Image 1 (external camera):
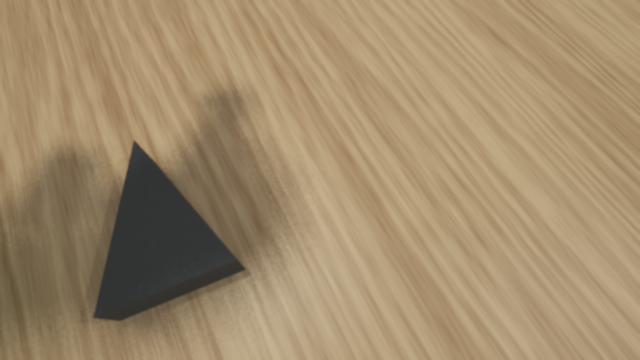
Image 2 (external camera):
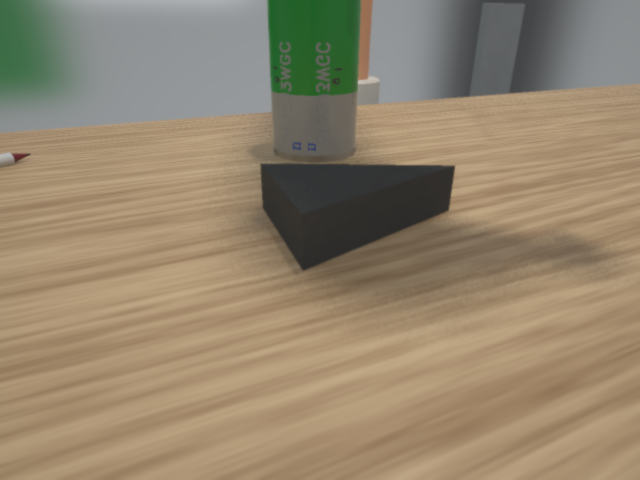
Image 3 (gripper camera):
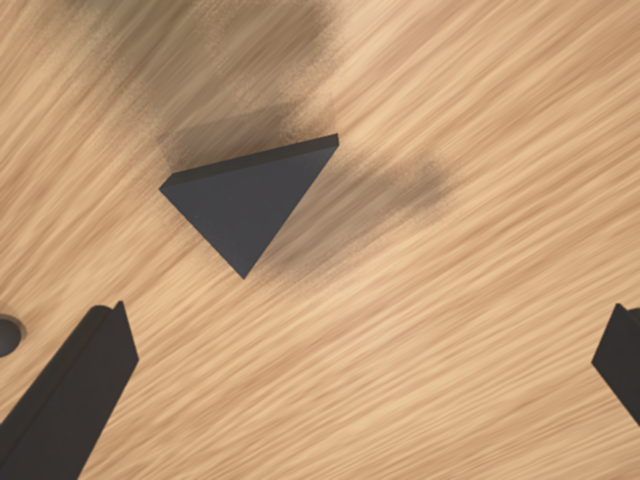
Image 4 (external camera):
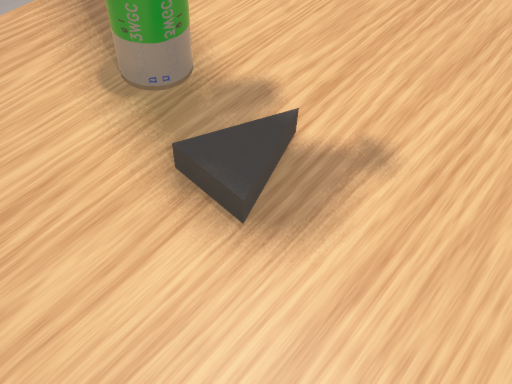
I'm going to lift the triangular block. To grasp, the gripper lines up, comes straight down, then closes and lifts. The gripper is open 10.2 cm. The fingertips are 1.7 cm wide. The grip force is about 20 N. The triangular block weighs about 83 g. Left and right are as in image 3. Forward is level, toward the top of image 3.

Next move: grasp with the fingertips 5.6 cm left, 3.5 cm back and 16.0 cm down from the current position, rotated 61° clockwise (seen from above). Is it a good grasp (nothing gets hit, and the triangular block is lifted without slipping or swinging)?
Yes.
